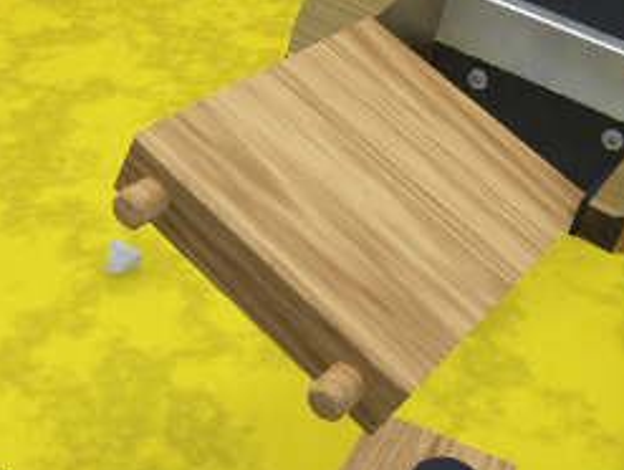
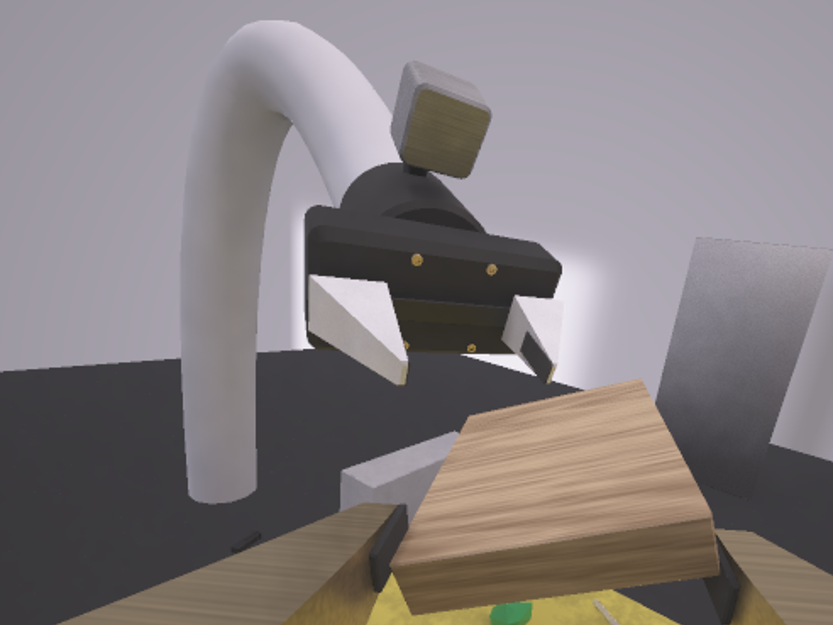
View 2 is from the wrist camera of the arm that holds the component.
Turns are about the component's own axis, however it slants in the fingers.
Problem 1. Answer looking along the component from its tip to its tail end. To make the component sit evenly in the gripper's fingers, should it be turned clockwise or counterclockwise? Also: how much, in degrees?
Counterclockwise, 16°
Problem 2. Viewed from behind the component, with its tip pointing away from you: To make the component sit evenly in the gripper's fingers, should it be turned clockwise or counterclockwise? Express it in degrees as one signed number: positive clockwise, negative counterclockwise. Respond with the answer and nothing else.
16
